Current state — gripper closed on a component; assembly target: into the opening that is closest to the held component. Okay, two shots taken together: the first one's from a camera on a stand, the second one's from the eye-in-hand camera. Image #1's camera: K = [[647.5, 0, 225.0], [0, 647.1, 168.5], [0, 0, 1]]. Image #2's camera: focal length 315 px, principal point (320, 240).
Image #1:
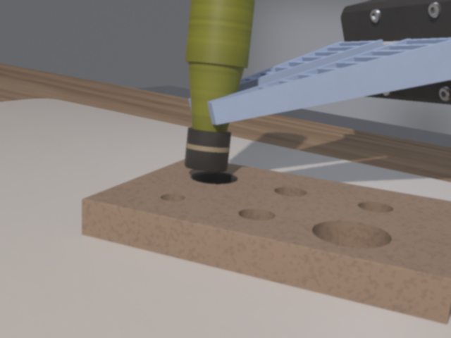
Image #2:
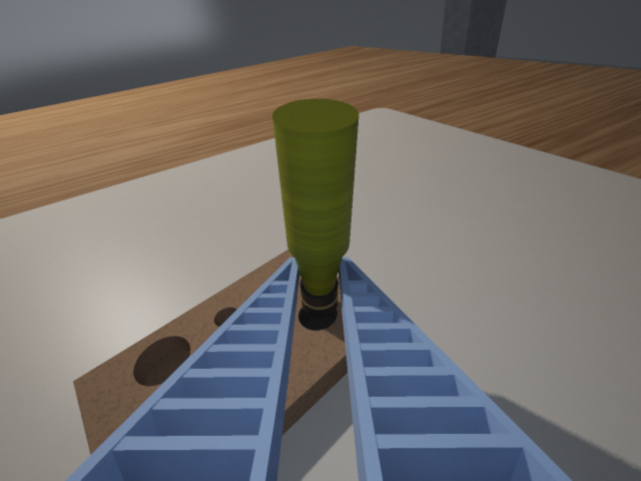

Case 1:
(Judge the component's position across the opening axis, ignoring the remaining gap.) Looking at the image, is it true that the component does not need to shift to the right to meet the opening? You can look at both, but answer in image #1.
No

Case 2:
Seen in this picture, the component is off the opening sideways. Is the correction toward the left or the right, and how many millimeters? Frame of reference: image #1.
Toward the right, 3 mm

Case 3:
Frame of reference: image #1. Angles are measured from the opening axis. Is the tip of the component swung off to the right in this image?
No.

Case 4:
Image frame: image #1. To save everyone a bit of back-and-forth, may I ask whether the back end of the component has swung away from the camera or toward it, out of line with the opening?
Away

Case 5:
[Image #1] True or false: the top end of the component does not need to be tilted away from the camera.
True
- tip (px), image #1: (205, 168)
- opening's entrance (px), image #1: (214, 177)
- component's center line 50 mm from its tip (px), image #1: (221, 16)
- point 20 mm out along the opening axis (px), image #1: (217, 118)
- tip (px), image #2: (319, 303)
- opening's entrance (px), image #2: (317, 314)
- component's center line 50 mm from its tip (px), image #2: (317, 203)
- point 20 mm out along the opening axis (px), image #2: (311, 278)
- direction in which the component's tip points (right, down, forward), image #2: [0.01, 0.73, 0.68]
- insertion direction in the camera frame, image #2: [0.11, 0.79, 0.60]
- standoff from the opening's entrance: 3 mm
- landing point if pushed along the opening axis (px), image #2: (320, 308)
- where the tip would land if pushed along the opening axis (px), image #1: (205, 177)
